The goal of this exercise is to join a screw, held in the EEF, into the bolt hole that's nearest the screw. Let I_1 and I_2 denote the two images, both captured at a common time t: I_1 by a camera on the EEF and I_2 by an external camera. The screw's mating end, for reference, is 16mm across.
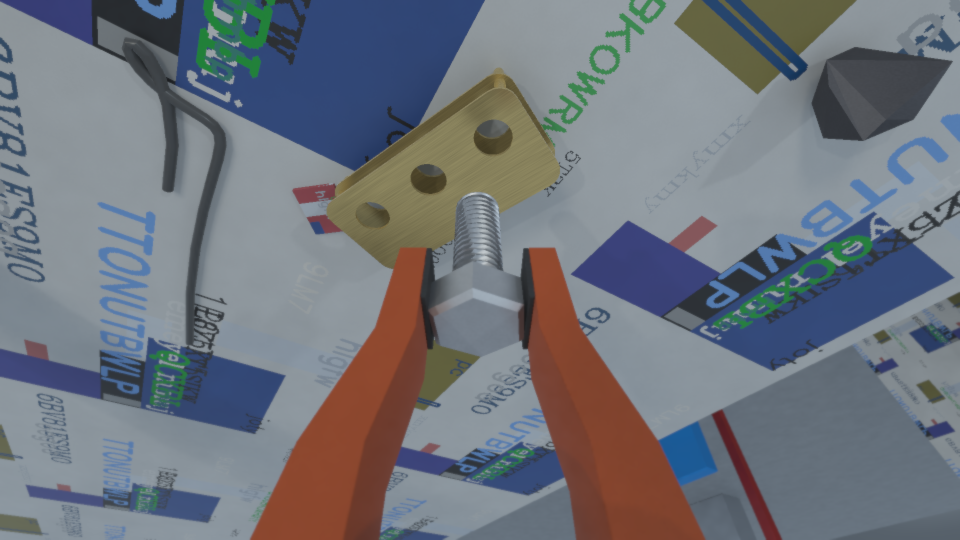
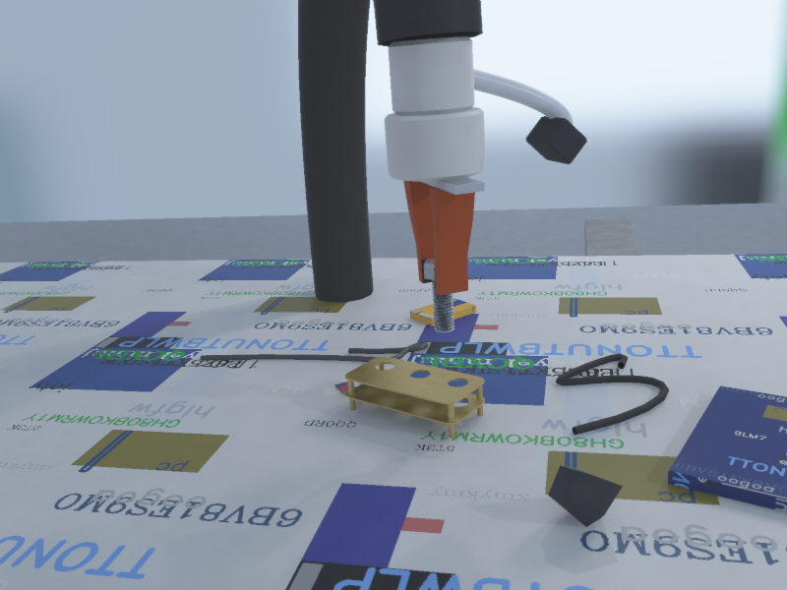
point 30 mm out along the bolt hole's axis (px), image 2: [455, 347]
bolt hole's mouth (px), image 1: [493, 138]
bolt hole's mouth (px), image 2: [457, 382]
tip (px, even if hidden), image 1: [477, 209]
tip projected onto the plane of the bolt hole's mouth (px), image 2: [447, 380]
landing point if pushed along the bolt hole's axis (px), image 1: [477, 151]
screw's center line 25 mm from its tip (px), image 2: [442, 298]
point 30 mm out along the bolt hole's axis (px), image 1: [495, 175]
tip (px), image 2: [444, 329]
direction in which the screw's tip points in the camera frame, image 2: [0.07, 0.95, 0.31]

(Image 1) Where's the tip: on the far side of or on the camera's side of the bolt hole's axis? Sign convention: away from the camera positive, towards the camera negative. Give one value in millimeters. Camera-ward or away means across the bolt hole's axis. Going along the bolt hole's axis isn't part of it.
5.8

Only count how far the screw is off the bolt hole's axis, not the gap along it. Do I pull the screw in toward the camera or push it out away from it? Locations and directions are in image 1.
Pull it in toward the camera, 5.8 mm.

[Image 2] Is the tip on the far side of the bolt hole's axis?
yes

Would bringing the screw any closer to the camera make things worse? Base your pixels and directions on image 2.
No
